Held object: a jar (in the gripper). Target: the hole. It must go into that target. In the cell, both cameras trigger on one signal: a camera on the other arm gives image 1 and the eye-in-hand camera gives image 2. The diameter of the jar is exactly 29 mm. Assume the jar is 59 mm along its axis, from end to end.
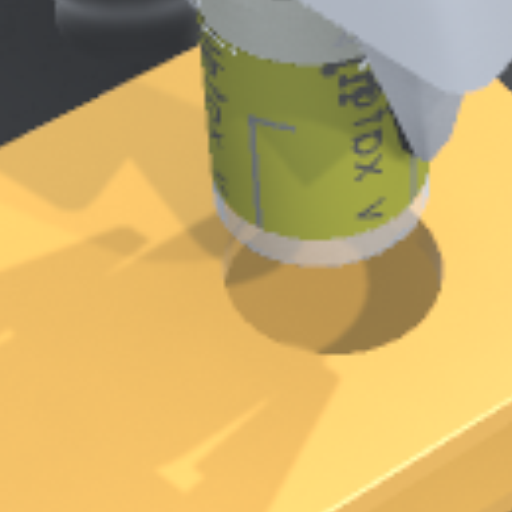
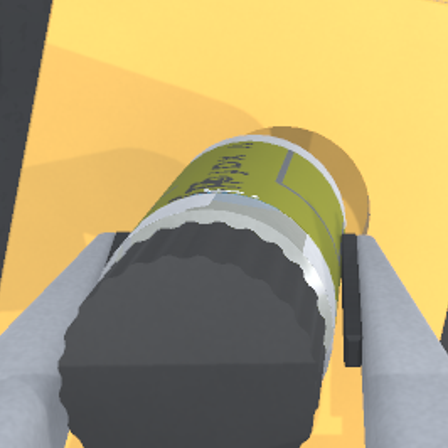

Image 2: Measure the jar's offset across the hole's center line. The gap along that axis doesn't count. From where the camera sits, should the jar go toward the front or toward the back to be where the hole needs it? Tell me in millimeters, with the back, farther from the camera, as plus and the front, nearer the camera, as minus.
+1 mm
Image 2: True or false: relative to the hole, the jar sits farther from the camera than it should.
False
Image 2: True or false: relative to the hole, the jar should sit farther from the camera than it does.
True
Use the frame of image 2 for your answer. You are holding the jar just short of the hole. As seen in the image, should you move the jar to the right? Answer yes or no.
Yes
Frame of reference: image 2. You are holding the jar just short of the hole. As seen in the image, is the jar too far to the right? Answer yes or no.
No
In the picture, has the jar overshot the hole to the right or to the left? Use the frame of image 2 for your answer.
It has overshot to the left.
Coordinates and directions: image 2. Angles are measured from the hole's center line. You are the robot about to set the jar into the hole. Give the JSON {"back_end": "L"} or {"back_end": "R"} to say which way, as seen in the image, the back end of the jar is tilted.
{"back_end": "L"}
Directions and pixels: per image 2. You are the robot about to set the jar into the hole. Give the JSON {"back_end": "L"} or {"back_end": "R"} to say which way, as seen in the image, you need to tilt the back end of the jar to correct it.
{"back_end": "R"}
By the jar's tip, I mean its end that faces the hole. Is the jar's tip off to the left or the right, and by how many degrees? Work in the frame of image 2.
The right, 4°
